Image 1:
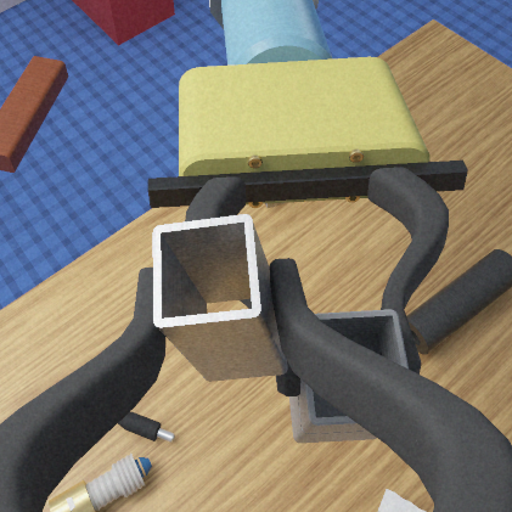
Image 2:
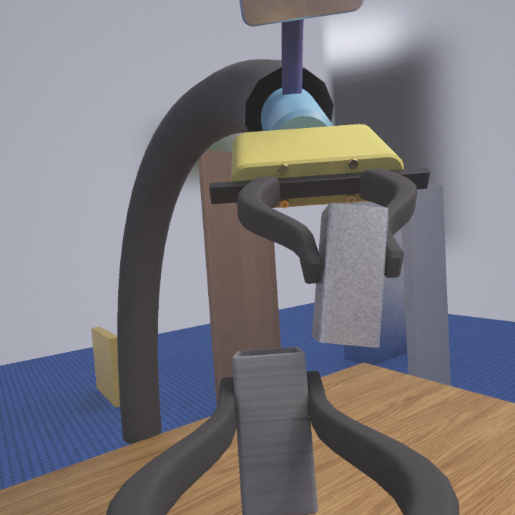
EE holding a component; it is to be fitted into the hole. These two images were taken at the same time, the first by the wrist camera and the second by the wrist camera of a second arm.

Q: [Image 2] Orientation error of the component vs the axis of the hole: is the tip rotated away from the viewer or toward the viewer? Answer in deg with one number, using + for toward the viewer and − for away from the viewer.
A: -3
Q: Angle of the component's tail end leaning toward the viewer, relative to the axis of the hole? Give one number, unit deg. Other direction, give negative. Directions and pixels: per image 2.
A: 3
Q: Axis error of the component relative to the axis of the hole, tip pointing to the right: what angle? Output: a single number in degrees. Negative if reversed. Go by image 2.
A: -10
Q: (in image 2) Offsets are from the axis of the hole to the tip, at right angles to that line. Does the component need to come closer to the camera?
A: No.
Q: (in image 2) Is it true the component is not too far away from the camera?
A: Yes
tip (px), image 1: (242, 334)
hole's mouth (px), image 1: (355, 364)
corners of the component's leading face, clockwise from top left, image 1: (200, 298), (278, 289), (288, 374), (204, 382)
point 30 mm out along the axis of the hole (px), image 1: (377, 338)
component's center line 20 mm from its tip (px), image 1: (228, 309)
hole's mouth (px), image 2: (268, 351)
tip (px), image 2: (343, 341)
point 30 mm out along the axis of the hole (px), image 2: (262, 270)
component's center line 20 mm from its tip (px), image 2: (347, 284)
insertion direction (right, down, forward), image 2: [0.07, 0.99, -0.13]
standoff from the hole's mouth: 0.0023 m
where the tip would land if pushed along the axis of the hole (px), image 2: (344, 348)
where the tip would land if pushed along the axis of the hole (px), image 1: (242, 336)
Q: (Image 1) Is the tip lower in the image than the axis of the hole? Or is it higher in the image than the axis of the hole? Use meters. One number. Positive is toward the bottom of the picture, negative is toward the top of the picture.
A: -0.0067
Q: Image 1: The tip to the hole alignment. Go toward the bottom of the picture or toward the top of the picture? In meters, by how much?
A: down, 0.0067 m
